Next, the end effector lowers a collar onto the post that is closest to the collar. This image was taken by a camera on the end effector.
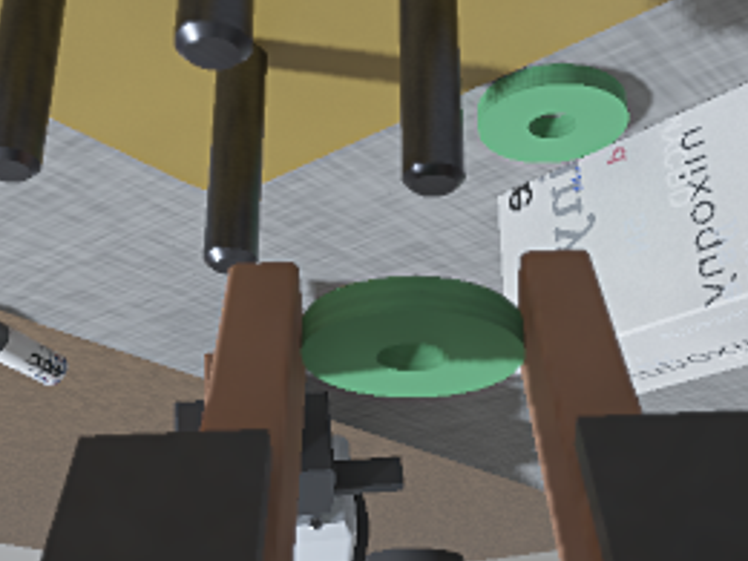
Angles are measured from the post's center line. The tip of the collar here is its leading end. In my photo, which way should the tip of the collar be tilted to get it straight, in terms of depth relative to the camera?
Toward the camera

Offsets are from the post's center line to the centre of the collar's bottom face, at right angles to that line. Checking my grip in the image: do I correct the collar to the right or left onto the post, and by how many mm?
Right, 3.5 mm
